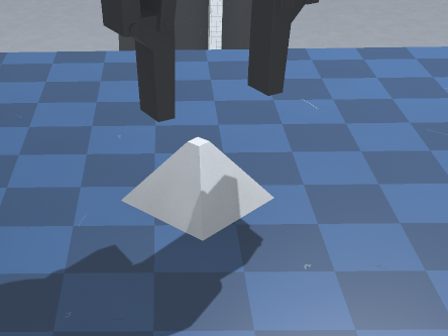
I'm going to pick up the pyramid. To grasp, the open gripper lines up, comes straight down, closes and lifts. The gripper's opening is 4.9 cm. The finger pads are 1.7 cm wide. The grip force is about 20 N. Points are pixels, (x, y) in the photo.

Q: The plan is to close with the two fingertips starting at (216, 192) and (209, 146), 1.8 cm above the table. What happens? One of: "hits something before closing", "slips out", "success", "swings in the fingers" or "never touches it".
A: slips out
